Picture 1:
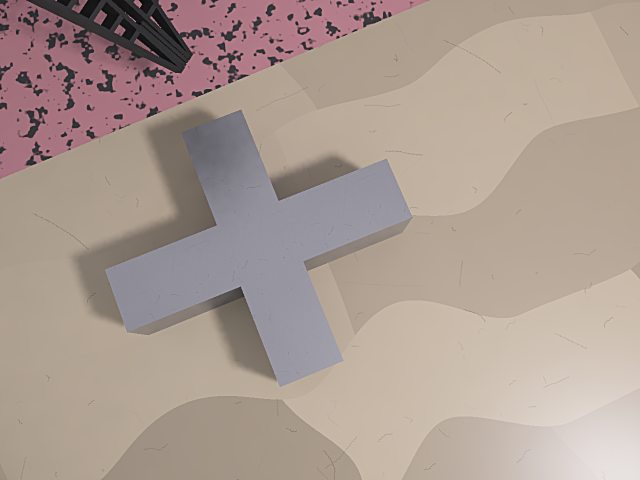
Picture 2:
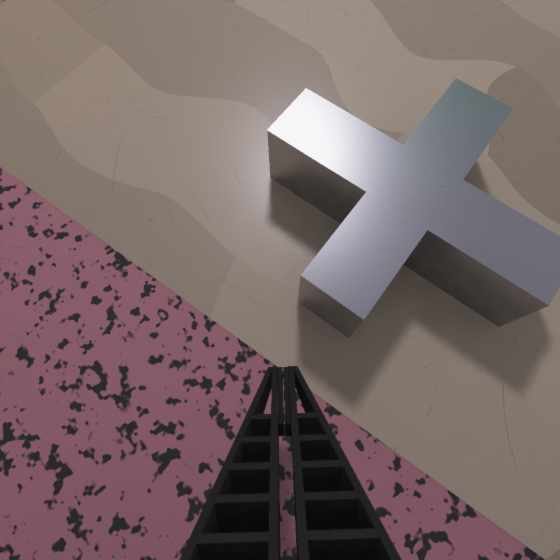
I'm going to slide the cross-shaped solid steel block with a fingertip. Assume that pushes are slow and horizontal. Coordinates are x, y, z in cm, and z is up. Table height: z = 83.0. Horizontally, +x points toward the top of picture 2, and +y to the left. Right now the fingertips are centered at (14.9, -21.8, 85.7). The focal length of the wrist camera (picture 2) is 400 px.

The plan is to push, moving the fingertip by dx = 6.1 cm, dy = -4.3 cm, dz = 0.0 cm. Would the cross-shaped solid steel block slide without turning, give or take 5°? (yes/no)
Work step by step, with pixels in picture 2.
The push goes from (283, 372) to (402, 198).
In picture 2, it goes mostly up.
The center of mass is at (402, 207). Projected to the push's height, it's at (411, 192).
The push's line passes through the center of mass.
Pushing up, through the center of mass, slides it with almost no turn.
Answer: yes
